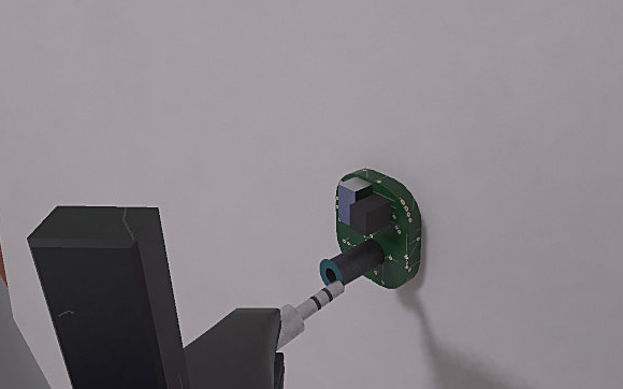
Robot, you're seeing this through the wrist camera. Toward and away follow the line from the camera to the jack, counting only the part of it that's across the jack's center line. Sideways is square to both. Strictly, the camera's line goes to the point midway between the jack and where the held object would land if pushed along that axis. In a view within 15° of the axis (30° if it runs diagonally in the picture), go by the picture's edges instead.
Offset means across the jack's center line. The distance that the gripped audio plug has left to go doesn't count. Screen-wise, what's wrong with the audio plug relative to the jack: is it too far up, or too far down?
It's too far down on the screen.
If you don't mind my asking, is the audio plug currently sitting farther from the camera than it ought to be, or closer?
closer
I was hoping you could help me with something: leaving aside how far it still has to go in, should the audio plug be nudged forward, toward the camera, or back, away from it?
back
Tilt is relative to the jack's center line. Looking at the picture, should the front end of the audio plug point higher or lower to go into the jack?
lower
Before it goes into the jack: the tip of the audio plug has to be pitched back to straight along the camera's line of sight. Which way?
Away from the lens
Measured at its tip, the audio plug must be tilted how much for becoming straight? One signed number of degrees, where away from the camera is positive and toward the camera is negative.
+5°
